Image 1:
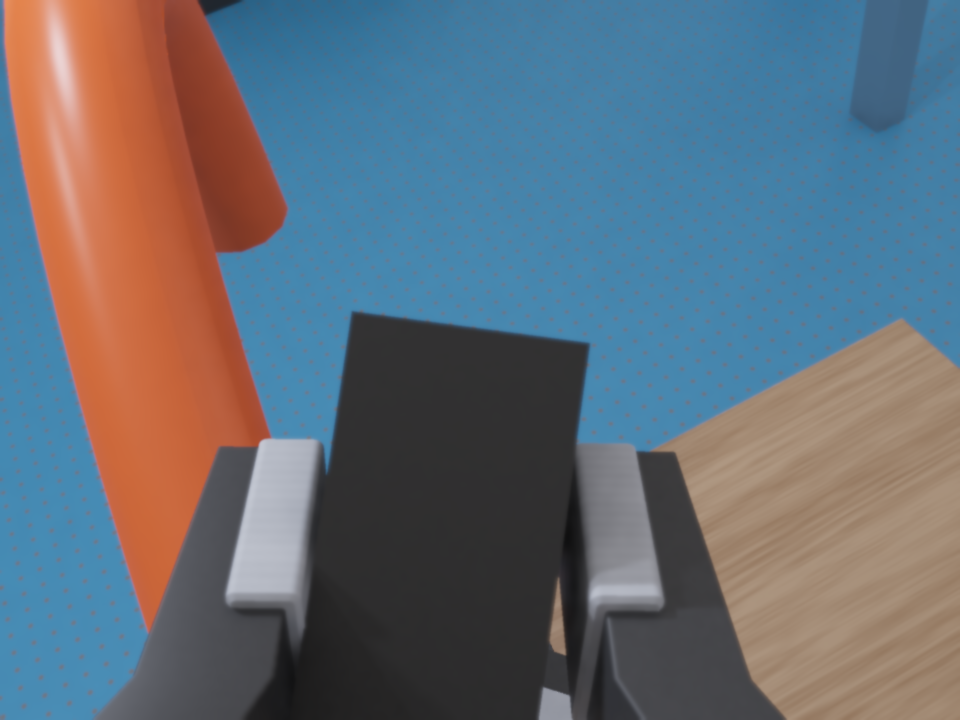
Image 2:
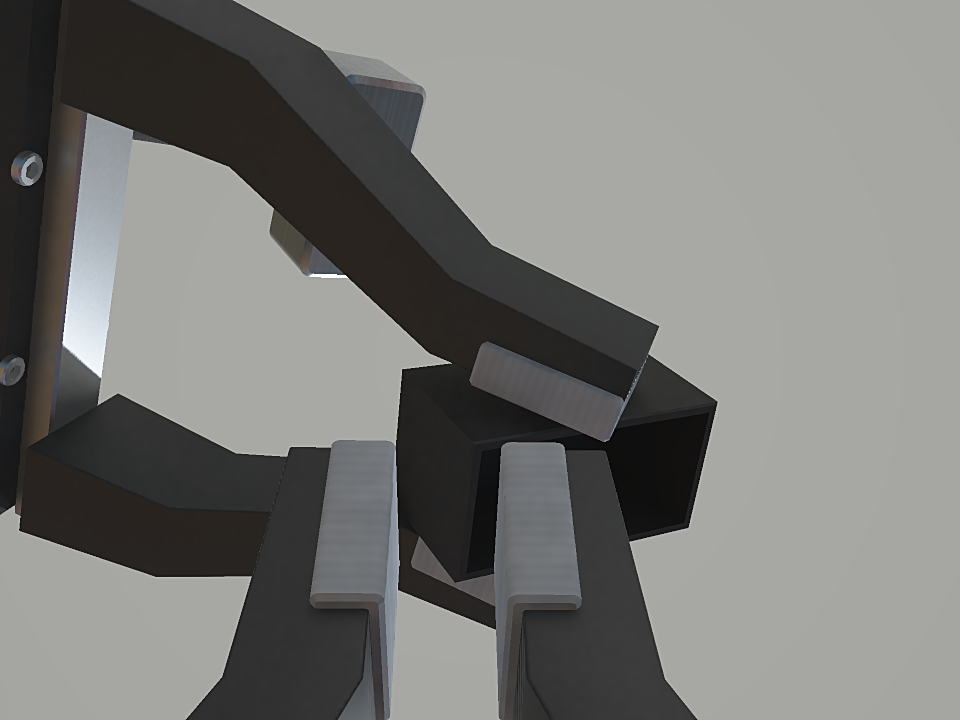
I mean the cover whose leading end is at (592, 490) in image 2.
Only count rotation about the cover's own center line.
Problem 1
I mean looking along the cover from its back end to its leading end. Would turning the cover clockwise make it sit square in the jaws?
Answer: no
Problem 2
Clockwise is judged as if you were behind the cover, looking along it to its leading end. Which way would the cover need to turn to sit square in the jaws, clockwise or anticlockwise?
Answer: anticlockwise
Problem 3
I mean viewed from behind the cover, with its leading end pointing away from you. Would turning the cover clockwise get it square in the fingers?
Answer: no
